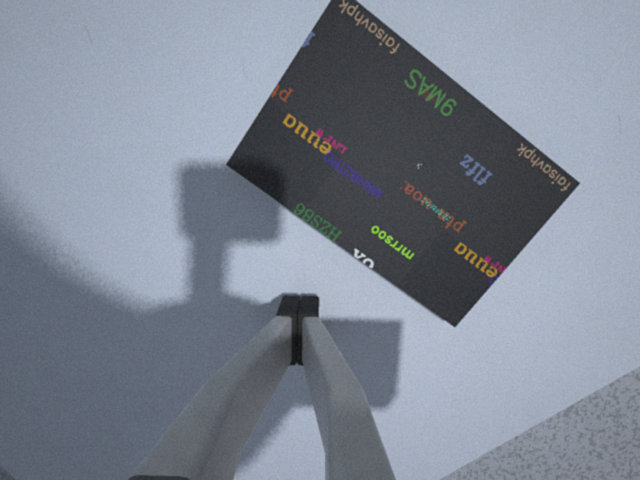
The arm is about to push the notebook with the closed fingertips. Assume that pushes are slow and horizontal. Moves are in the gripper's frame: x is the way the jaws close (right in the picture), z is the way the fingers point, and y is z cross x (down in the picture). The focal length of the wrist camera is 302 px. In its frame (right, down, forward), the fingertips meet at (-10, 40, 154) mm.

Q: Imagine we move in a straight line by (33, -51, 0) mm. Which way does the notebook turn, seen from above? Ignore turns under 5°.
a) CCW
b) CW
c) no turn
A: c
